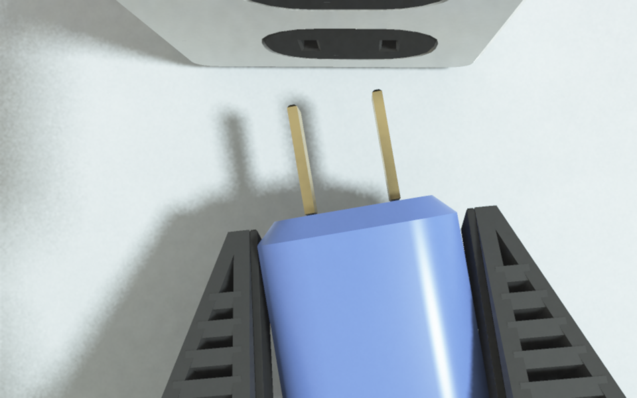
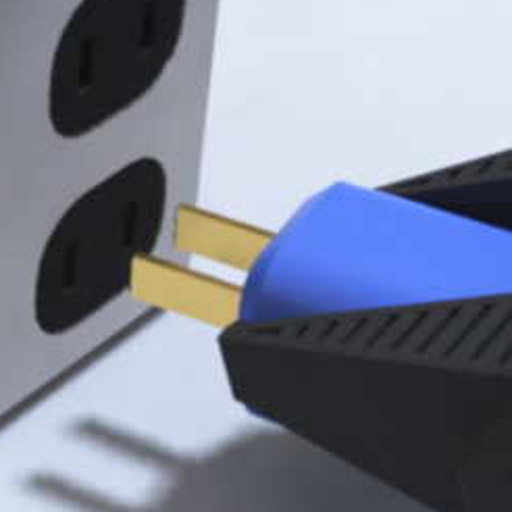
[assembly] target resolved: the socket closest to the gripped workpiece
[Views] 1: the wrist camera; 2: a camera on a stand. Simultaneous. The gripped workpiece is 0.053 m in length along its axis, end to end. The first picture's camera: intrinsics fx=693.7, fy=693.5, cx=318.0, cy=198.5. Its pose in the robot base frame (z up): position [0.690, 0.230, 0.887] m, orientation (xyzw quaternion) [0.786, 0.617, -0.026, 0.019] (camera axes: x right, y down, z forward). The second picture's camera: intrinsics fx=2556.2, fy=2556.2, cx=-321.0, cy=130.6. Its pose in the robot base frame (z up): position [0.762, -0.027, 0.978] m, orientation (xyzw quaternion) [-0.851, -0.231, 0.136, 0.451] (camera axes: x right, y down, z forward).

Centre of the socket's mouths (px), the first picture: (349, 45)
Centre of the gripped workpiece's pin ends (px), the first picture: (334, 100)
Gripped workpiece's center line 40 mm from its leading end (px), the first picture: (379, 362)
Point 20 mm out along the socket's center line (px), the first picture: (347, 171)
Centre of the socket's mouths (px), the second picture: (101, 246)
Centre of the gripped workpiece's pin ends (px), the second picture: (154, 248)
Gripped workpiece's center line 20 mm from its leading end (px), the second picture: (299, 297)
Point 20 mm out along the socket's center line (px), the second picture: (226, 311)
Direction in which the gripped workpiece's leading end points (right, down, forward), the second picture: [-0.82, -0.29, 0.50]
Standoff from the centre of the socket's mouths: 9 mm
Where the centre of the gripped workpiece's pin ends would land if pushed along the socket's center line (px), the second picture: (95, 218)
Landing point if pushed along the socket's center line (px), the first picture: (335, 37)
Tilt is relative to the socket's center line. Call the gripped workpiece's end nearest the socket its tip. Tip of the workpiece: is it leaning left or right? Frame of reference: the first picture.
Left.
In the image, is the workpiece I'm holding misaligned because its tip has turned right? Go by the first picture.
No
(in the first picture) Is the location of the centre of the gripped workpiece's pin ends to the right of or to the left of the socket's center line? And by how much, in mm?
Left, 2 mm
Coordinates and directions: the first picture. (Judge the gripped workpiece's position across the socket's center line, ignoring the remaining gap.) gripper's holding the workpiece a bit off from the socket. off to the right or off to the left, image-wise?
to the left
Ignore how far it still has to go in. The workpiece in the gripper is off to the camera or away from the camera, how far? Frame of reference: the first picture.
To the camera, 6 mm.
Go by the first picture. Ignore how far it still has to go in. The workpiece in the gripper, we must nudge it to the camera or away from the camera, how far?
Away from the camera, 6 mm.
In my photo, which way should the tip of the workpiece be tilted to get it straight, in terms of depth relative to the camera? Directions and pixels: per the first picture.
Toward the camera
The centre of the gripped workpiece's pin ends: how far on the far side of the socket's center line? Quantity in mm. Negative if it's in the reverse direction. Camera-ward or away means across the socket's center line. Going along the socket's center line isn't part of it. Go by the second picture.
-5
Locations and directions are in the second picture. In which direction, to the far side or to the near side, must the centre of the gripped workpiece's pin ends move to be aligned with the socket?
Far side
